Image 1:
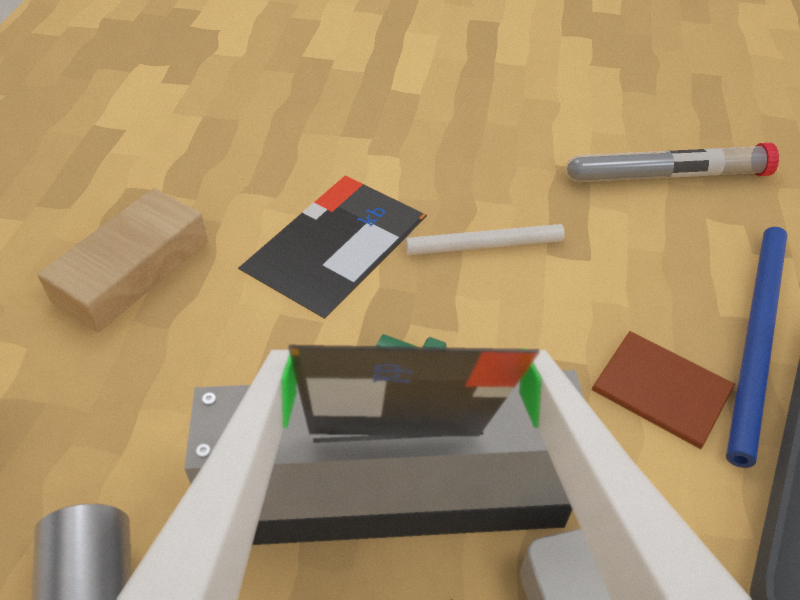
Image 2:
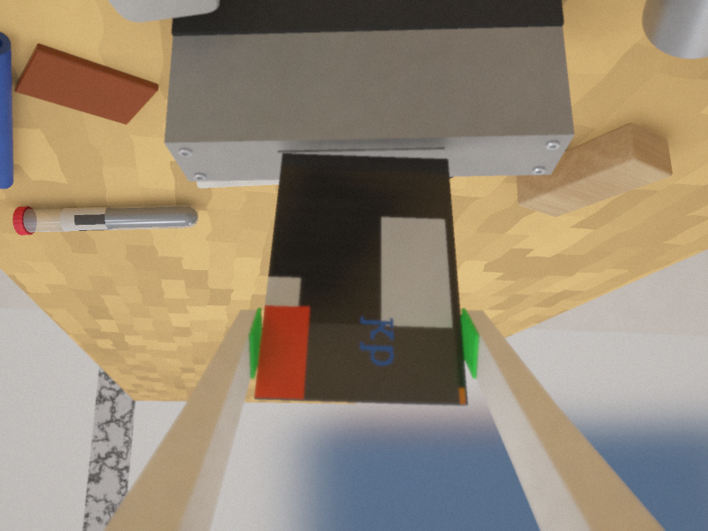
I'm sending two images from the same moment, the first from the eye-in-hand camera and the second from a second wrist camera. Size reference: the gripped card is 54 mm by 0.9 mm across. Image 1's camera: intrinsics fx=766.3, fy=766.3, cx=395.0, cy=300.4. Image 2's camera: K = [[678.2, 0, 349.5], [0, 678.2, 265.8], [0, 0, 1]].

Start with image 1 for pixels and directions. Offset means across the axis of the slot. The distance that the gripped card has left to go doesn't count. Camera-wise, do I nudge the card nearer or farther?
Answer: farther

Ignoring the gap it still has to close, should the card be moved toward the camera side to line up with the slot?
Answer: No

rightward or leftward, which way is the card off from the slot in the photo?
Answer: leftward

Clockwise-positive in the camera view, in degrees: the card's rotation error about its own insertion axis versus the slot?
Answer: 3.1°

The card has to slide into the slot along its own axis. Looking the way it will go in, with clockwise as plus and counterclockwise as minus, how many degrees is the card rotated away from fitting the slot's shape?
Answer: +3.1°

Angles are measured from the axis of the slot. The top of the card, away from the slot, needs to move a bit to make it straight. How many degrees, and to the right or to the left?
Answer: 2.7° to the left

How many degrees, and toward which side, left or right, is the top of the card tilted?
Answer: 2.7 degrees, right

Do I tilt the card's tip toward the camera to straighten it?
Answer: Yes.
